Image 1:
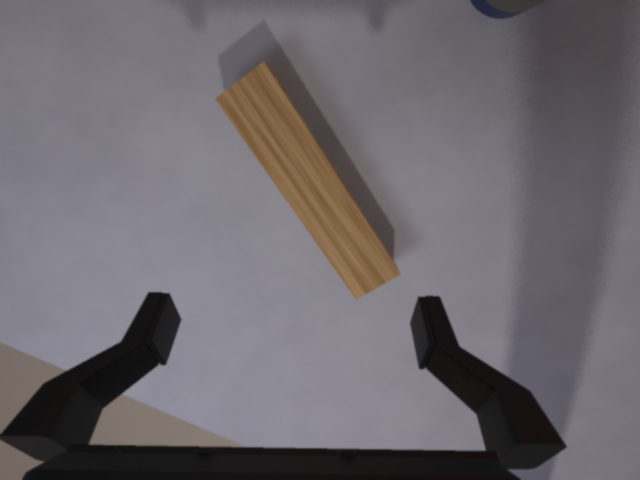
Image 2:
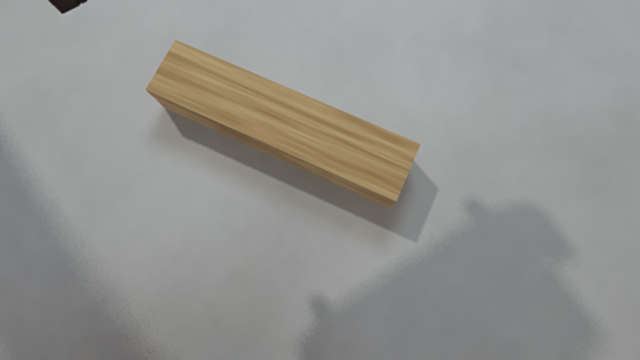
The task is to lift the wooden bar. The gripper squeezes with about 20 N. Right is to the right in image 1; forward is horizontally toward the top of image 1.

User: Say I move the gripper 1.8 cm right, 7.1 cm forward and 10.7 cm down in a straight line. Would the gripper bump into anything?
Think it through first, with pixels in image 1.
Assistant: Path of the gripper's tip: (294, 307) to (334, 115)
Height above the table: 12.8 cm to 2.1 cm
After 12.0 cm, a finger hits the wooden bar at (250, 136).
Answer: Yes.
